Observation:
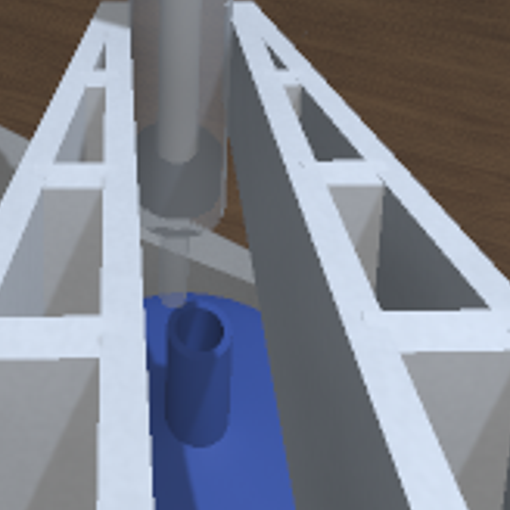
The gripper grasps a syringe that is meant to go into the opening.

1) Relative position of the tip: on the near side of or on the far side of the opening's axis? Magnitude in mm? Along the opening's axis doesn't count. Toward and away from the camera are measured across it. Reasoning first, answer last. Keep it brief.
Tip at (173, 297), opening at (199, 329)
Gap along the axis ≈ 1.1 mm
Pushed straight in, it lands at (173, 303)
Its miss has a component of 23.3 px to the far side
Scale that way ≈ 6.01 px/mm
Offset = 23.3 / 6.01 = 3.9 mm
=> 3.9 mm to the far side
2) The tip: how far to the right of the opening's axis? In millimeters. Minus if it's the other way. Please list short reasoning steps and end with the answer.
Tip at (173, 297), opening at (199, 329)
Gap along the axis ≈ 1.1 mm
Pushed straight in, it lands at (173, 303)
Its miss has a component of 27.3 px left
Scale that way ≈ 6.76 px/mm
Offset = 27.3 / 6.76 = 4.0 mm
=> -4.0
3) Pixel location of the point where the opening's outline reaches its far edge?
(199, 307)
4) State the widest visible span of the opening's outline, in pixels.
49
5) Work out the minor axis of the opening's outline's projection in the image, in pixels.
43
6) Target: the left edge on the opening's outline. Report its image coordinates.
(175, 327)
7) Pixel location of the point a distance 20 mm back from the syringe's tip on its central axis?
(176, 180)
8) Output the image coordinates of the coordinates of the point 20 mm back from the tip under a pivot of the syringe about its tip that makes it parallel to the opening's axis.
(176, 180)
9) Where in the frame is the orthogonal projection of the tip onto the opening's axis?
(199, 323)
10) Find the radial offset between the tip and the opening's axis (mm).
5.6
